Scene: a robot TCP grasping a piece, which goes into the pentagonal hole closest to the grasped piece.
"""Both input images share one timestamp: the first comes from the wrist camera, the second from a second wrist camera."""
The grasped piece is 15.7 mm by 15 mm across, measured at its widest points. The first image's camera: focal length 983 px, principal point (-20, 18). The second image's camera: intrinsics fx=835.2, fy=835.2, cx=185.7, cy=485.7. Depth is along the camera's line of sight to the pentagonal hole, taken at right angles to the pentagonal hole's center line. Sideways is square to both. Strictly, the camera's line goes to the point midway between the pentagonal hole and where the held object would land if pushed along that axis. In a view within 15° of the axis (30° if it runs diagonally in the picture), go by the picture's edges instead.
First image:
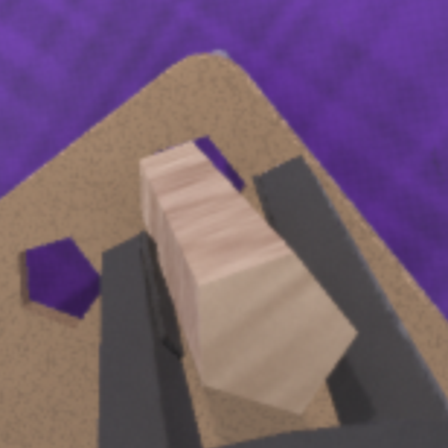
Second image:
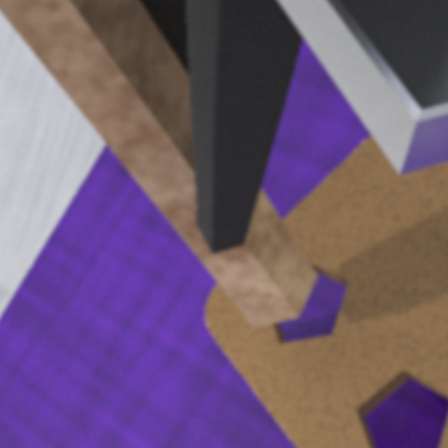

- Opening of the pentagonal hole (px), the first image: (193, 184)
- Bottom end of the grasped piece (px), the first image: (178, 186)
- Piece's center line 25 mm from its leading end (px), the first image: (197, 215)
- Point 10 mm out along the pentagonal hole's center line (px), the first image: (186, 197)
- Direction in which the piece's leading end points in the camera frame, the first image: [0.09, -0.01, 1.00]
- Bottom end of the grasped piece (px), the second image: (279, 294)
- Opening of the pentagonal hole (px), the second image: (305, 303)
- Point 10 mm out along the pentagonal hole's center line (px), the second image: (286, 283)
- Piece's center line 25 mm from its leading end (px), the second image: (218, 209)
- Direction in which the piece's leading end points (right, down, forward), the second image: [0.52, 0.43, 0.74]
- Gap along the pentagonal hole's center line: 8.9 mm
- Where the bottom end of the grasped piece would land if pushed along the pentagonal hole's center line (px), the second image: (297, 311)
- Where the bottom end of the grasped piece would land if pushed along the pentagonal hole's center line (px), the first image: (185, 174)
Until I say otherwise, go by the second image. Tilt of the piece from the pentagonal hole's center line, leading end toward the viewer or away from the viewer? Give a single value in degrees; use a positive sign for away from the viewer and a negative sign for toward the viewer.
-13
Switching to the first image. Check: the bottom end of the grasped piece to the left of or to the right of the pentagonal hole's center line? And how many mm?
Left, 2.2 mm
